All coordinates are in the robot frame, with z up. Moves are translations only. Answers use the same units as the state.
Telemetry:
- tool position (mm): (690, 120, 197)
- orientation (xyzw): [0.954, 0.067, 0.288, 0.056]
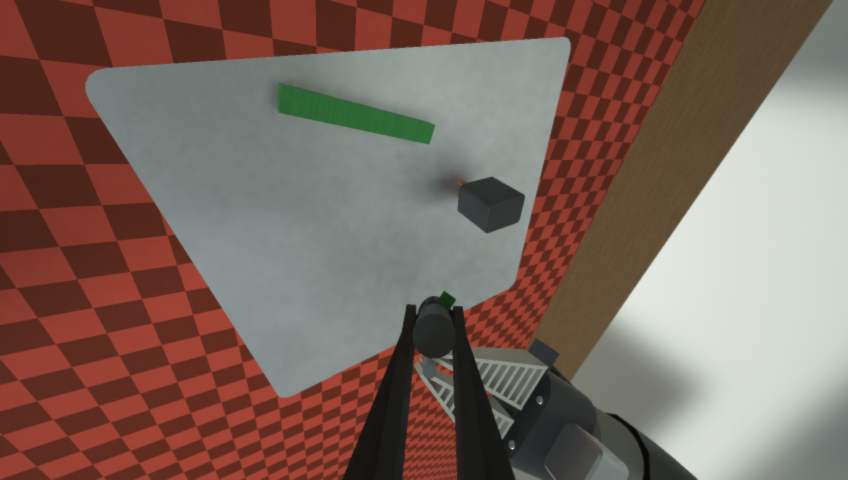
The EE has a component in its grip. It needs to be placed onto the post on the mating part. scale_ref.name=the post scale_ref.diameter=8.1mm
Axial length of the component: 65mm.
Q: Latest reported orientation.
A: [0.954, 0.067, 0.288, 0.056]

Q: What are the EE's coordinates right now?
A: (690, 120, 197)
